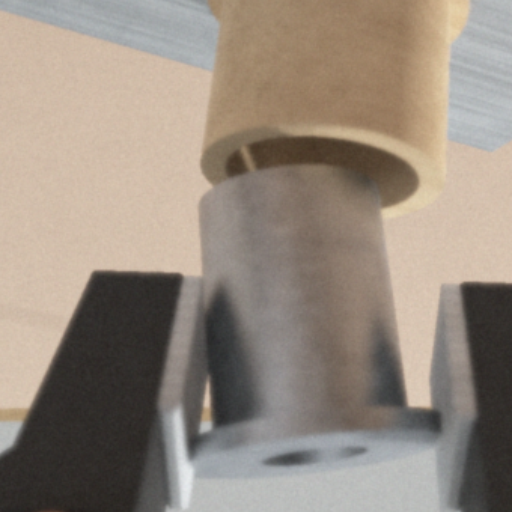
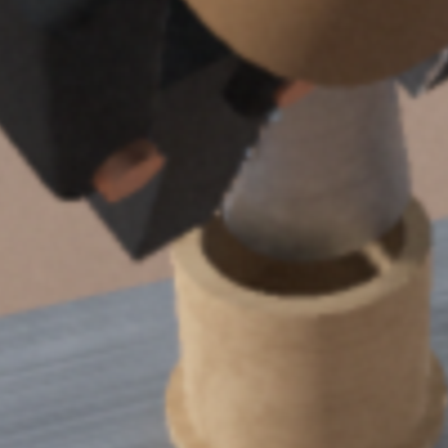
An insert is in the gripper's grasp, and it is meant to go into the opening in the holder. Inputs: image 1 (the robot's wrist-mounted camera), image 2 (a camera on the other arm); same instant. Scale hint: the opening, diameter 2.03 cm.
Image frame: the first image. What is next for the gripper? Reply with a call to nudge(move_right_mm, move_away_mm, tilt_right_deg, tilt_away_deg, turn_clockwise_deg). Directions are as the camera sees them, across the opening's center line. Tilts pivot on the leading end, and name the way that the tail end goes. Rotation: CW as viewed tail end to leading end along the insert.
nudge(3.2, -1.6, -11, 0, 0)
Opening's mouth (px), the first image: [322, 177]
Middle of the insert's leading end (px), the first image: [289, 201]
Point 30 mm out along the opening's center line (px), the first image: [296, 476]
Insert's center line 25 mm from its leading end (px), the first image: [313, 445]
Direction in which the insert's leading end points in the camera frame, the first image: [-0.12, -0.91, 0.39]
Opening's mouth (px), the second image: [303, 232]
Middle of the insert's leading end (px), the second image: [317, 192]
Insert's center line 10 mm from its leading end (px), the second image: [301, 117]
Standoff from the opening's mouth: 2.4 mm
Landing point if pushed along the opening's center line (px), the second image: [317, 212]
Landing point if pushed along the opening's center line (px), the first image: [291, 180]
